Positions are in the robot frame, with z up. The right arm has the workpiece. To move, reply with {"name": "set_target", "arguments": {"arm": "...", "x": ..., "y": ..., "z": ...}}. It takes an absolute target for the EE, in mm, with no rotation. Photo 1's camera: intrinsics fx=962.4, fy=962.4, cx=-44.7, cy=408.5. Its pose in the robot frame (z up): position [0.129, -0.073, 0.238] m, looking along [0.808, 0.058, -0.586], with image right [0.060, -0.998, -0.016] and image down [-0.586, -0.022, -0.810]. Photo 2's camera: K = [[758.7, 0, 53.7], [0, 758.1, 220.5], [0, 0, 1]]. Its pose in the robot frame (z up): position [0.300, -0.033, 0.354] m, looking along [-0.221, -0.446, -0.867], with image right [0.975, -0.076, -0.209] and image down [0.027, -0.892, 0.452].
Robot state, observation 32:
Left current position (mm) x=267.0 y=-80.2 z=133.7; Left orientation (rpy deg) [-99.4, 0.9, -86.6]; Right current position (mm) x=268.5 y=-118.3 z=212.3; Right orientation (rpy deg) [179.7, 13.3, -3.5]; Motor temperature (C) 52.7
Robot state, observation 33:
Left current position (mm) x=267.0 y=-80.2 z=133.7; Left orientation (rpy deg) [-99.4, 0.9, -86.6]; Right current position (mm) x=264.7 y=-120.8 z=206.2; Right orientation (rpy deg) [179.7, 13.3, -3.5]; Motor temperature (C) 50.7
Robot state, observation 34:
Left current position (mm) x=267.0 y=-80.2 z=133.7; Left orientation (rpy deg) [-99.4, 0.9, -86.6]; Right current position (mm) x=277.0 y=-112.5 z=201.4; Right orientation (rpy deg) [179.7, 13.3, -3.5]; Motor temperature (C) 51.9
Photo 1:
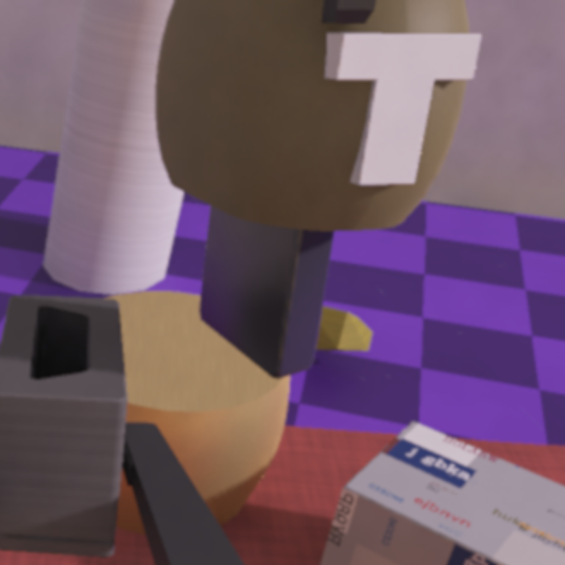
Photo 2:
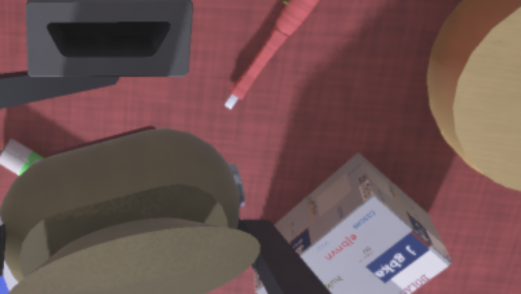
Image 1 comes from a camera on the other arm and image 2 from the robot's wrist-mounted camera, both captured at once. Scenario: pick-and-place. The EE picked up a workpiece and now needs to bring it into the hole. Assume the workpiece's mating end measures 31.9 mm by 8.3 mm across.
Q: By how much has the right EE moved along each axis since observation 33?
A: x=12.3 y=8.3 z=-4.8

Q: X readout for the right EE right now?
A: 277.0 mm

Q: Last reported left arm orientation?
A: [-99.4, 0.9, -86.6]
